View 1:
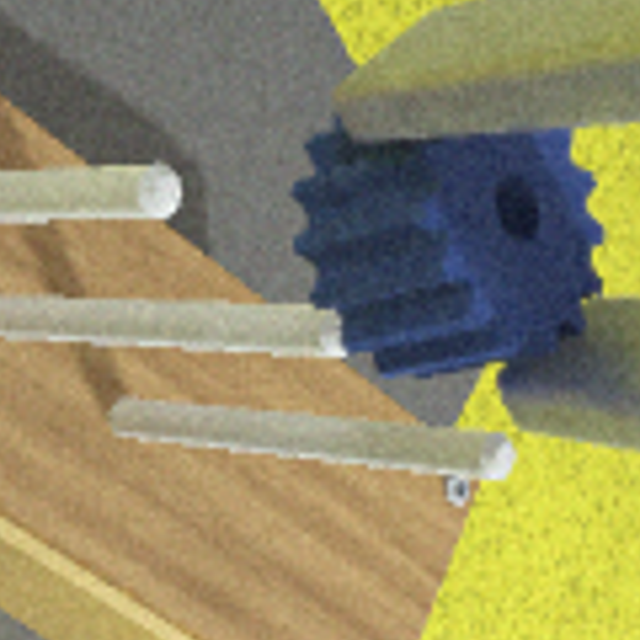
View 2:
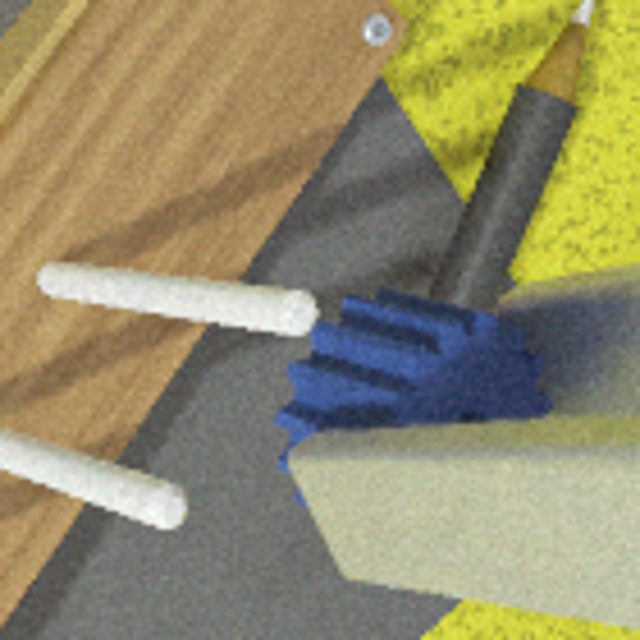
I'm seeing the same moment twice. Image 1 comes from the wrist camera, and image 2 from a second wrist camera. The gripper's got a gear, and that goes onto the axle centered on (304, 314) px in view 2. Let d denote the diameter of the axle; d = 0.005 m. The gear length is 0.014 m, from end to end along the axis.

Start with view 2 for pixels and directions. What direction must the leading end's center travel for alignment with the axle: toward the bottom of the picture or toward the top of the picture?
Up
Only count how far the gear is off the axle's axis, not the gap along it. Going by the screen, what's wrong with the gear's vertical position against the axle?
It's low
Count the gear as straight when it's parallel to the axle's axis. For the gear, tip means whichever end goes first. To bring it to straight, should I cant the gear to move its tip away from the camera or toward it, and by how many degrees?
Tip away from the camera, 11.5°
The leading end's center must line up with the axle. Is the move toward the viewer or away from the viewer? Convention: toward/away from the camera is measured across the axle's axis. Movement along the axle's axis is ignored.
Away
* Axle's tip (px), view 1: [167, 190]
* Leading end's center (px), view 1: [386, 242]
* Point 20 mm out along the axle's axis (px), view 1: [316, 185]
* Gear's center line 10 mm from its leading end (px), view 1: [477, 219]
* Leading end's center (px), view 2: [363, 405]
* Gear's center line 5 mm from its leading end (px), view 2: [399, 417]
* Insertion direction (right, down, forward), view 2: [-0.46, -0.11, 0.88]
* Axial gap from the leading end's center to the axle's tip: 20 mm
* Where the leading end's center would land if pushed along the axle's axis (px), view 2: [258, 383]
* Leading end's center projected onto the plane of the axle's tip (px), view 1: [235, 242]
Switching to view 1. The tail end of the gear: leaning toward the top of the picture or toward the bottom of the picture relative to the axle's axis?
Up
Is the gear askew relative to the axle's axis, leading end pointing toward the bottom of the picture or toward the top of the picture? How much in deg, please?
11.1 degrees down
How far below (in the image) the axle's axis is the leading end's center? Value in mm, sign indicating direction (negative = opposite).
5
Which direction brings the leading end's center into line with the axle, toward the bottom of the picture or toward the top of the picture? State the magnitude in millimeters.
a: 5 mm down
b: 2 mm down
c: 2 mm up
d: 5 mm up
d
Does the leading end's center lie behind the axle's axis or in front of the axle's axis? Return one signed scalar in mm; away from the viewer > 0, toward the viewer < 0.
8
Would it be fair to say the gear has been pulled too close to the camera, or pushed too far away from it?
pushed
